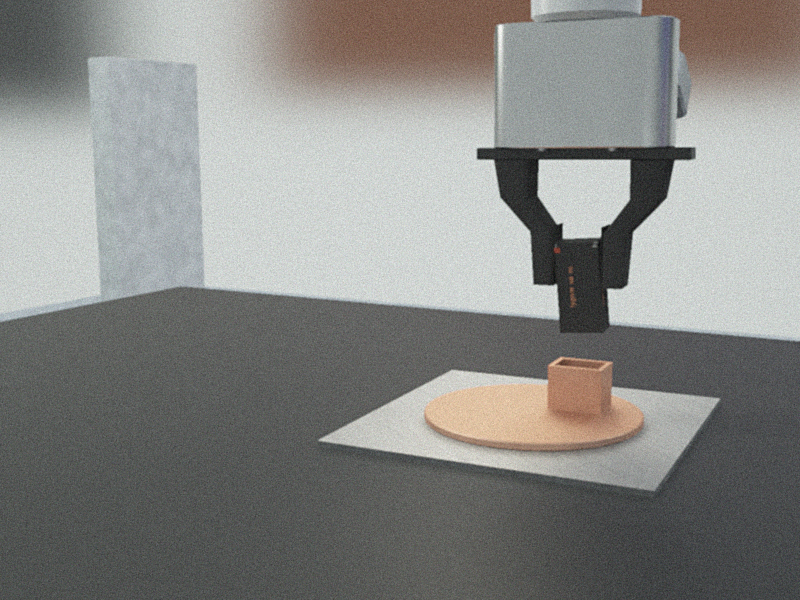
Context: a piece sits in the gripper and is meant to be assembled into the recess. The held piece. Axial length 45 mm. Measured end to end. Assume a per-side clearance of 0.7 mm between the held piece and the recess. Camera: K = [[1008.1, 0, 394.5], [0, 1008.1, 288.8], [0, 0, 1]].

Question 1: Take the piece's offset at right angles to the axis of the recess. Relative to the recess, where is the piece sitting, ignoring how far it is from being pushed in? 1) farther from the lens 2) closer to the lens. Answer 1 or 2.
2
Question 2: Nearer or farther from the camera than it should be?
nearer
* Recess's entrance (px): (580, 363)
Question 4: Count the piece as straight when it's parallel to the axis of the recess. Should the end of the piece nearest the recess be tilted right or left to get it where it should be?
left
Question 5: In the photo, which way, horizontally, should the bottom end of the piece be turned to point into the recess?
Left
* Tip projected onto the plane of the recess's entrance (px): (584, 367)
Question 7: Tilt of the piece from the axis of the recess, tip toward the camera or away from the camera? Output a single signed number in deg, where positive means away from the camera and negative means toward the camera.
+2
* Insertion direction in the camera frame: [0.01, 0.99, 0.15]
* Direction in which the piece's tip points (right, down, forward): [0.10, 0.98, 0.17]
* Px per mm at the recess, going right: 2.0
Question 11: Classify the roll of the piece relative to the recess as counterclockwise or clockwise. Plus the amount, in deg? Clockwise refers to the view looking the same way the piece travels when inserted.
3° counterclockwise
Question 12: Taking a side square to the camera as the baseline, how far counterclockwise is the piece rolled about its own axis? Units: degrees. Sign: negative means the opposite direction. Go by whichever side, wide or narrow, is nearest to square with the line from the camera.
-14
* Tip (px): (585, 329)
